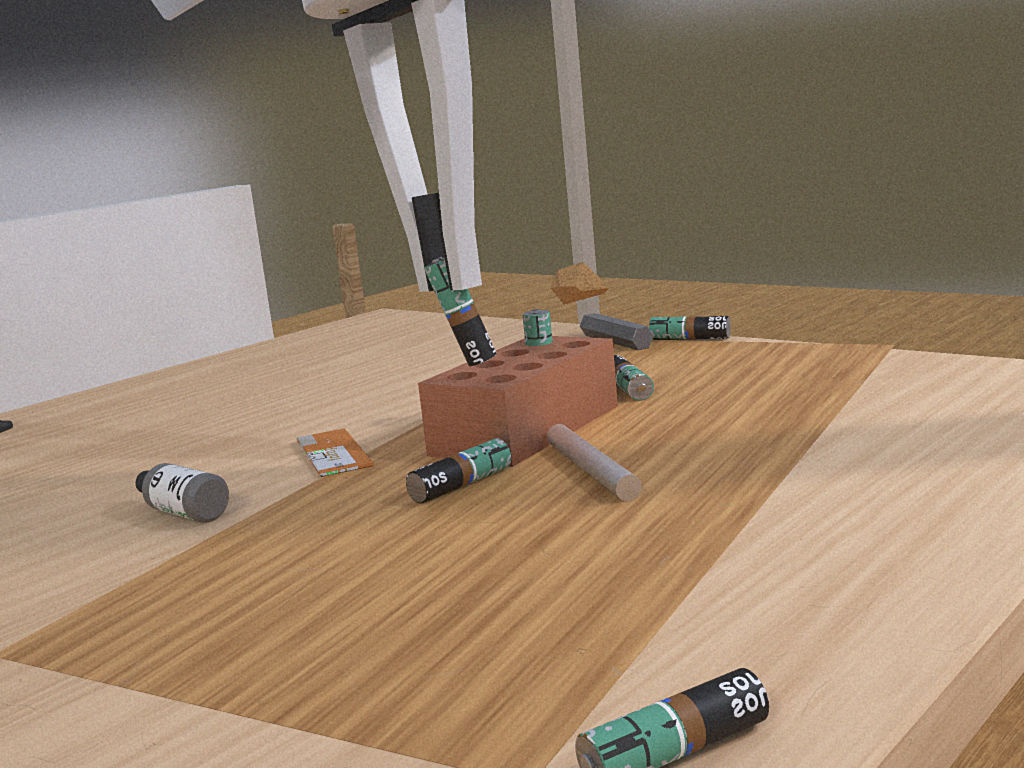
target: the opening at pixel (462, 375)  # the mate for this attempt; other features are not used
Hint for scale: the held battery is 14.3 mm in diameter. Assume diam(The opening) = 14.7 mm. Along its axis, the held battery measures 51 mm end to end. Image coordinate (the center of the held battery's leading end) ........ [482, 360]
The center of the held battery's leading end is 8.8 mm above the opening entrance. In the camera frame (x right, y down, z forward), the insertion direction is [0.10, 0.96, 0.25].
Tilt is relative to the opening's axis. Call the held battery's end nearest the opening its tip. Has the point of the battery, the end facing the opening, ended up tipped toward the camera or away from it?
Toward the camera
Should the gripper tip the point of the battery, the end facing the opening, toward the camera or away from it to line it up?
Away from it
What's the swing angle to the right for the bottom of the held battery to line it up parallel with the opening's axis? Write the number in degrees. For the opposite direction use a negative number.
-18
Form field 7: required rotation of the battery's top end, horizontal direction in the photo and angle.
Right, 18°
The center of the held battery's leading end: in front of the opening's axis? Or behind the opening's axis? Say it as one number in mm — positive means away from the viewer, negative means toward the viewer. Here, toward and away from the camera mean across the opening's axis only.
-9.8
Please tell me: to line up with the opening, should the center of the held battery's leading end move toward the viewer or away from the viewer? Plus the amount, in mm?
away, 9.8 mm
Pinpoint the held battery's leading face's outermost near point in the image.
[483, 362]
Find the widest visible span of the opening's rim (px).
31 px
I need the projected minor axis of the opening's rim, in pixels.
7 px
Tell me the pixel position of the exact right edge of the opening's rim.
[477, 374]
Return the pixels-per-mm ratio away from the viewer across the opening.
0.5
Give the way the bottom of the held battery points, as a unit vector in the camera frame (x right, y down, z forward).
[0.40, 0.90, 0.19]
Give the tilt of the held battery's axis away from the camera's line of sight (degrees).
81°
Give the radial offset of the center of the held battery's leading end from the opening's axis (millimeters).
14.3 mm
